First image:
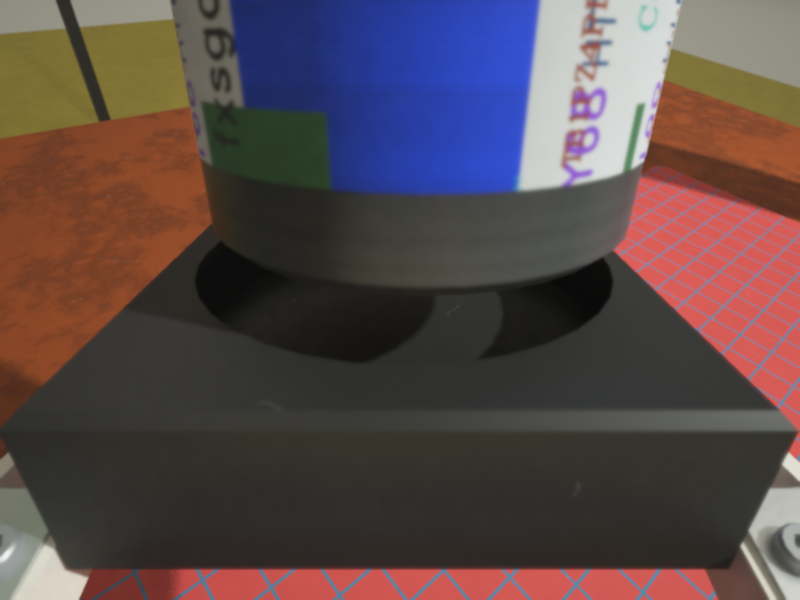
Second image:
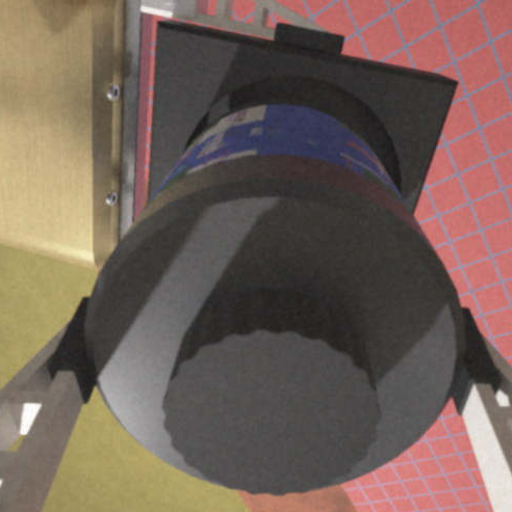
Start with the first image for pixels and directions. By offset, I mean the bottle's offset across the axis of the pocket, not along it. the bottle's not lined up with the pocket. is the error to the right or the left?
to the right
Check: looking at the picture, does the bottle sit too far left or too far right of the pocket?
Too far right
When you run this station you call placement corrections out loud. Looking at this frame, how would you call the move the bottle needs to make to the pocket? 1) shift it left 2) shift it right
1
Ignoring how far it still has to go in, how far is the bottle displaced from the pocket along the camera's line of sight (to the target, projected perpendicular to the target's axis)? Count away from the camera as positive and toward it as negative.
-2.4 mm
